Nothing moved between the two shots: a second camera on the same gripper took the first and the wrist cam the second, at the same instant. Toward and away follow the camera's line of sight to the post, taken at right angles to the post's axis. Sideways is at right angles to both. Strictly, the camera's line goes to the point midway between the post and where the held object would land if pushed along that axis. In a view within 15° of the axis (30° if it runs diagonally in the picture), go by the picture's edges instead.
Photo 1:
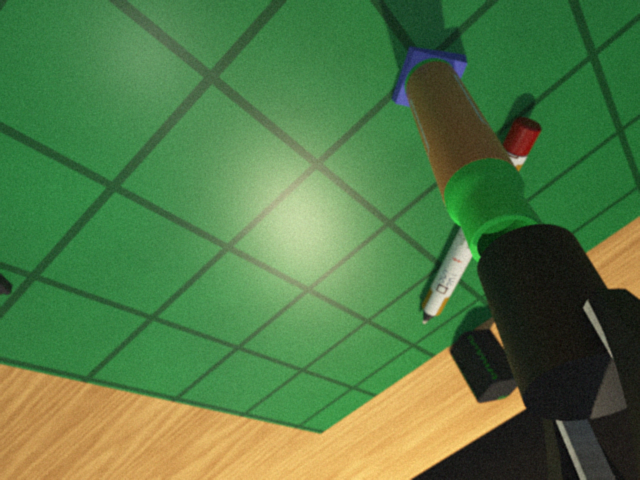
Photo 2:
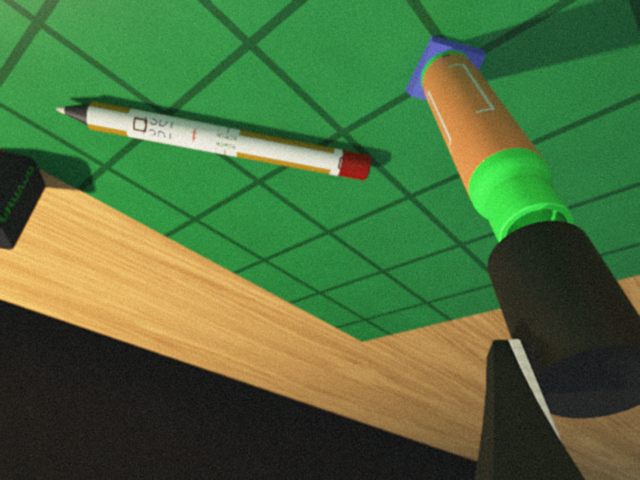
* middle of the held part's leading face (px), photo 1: (526, 260)
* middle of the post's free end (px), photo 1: (506, 242)
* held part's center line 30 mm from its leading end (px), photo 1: (584, 381)
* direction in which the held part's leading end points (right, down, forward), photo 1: [0.00, -0.67, 0.75]
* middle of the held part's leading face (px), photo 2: (537, 258)
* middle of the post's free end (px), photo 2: (536, 233)
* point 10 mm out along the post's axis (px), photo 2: (553, 263)
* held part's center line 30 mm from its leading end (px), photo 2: (595, 376)
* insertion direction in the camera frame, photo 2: [0.00, -0.64, 0.77]
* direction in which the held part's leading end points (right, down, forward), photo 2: [0.03, -0.64, 0.77]
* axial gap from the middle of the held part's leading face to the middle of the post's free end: 5.3 mm
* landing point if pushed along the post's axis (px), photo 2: (529, 243)
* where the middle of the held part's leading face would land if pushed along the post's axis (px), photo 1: (518, 244)

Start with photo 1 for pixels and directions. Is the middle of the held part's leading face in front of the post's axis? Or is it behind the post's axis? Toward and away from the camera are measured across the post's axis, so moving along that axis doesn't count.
behind

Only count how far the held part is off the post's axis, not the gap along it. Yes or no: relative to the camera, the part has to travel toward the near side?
Yes

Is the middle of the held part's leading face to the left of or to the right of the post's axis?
right

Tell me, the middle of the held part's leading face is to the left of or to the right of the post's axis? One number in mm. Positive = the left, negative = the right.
-2.2

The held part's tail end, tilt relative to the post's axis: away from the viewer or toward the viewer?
away

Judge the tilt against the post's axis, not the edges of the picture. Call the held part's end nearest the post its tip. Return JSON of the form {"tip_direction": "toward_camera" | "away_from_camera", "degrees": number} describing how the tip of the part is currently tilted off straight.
{"tip_direction": "toward_camera", "degrees": 2}

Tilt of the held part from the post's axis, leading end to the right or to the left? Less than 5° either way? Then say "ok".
ok

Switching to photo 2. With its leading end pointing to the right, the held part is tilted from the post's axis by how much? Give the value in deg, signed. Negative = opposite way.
1
